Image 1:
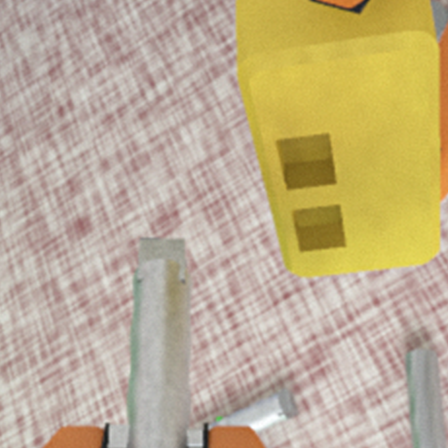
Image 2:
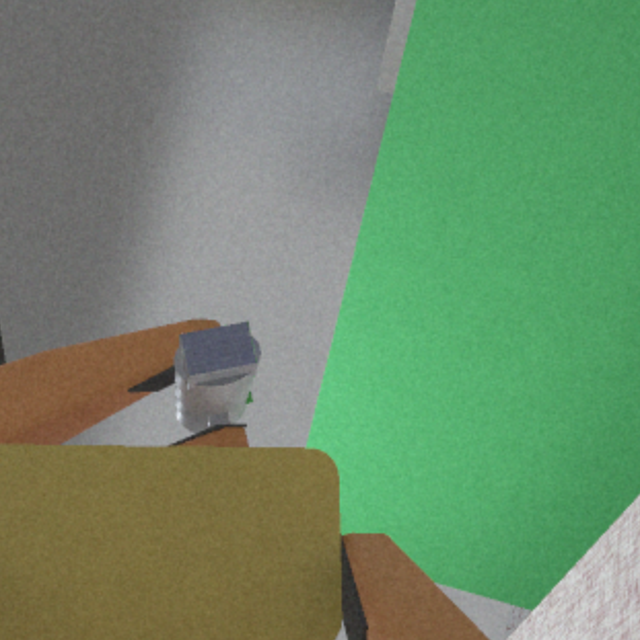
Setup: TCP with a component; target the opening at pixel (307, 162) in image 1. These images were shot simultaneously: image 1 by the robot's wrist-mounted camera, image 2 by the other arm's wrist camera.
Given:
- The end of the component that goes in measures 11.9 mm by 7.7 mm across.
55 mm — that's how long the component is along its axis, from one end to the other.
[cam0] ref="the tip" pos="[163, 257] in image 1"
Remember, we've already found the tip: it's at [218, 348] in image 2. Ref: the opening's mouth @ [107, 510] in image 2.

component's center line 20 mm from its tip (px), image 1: [160, 358]
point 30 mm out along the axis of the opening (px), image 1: [319, 329]
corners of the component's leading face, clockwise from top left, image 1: [140, 238], [184, 238], [184, 275], [143, 275]
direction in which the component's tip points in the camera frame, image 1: [-0.02, -0.84, 0.54]
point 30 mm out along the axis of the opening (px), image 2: [119, 526]
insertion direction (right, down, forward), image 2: [0.02, -0.22, -0.97]
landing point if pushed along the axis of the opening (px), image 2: [218, 344]
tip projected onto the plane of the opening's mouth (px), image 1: [163, 246]

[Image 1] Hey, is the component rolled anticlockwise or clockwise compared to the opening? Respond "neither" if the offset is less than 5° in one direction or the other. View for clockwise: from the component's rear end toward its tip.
clockwise

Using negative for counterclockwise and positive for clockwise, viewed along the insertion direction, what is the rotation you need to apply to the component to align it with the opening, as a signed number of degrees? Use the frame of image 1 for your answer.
-12°

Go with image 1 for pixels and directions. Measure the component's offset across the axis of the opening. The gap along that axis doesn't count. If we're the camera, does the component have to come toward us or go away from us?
toward us

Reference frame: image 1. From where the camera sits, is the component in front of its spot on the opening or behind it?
behind

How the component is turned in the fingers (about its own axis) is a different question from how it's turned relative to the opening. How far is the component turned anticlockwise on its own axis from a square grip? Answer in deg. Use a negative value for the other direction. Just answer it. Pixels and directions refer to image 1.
0

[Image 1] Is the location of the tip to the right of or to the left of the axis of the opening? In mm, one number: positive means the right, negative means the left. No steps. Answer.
-23.8

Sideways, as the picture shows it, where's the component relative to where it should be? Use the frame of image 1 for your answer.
Too far left
